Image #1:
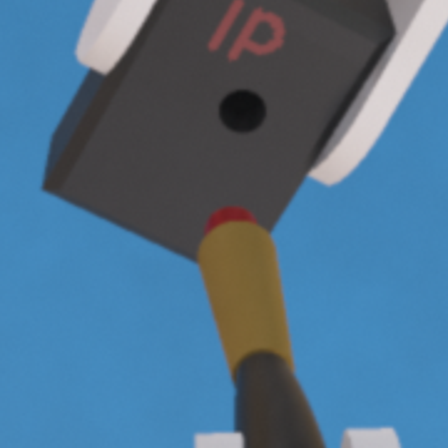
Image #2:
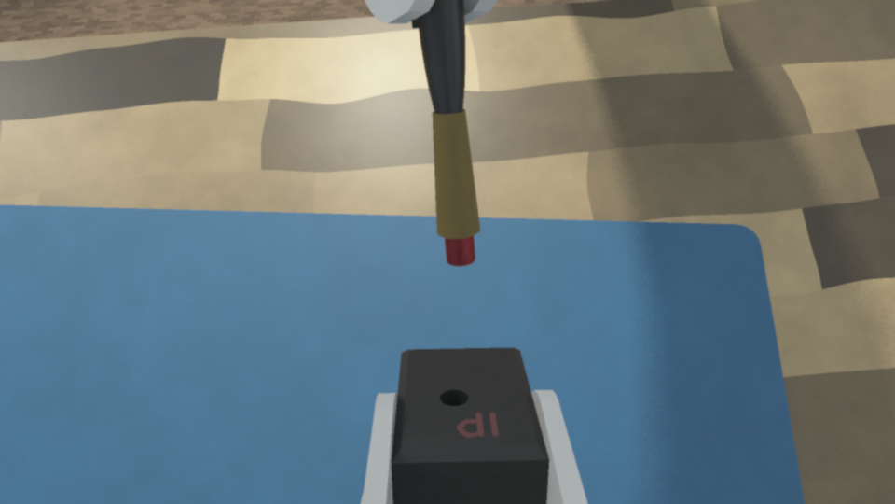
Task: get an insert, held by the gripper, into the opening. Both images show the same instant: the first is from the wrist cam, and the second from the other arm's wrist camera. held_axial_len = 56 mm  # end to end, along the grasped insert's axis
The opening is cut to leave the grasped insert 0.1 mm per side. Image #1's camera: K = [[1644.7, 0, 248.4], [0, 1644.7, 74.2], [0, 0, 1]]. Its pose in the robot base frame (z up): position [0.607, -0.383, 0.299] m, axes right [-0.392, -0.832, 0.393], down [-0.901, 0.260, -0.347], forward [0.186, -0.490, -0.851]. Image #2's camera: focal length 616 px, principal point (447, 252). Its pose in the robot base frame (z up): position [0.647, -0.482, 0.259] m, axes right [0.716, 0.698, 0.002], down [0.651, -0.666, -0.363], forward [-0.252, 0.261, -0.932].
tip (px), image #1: (230, 228)
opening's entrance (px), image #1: (242, 111)
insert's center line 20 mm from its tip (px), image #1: (256, 340)
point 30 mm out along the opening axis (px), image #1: (251, 242)
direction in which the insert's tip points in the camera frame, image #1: [-0.11, -0.39, 0.92]
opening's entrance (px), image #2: (454, 397)
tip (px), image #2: (461, 260)
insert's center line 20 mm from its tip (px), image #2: (451, 144)
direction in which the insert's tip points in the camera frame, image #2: [0.08, 0.92, 0.38]
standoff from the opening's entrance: 0.0264 m
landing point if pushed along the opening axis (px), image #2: (461, 393)
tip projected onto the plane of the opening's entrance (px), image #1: (226, 115)
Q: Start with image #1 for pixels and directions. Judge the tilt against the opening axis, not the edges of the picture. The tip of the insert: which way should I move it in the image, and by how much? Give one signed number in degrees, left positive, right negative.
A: -5°
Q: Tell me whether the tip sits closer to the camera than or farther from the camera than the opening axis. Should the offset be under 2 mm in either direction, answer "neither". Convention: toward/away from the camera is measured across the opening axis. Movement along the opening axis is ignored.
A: neither
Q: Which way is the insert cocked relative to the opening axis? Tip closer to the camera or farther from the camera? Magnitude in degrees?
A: 1° closer
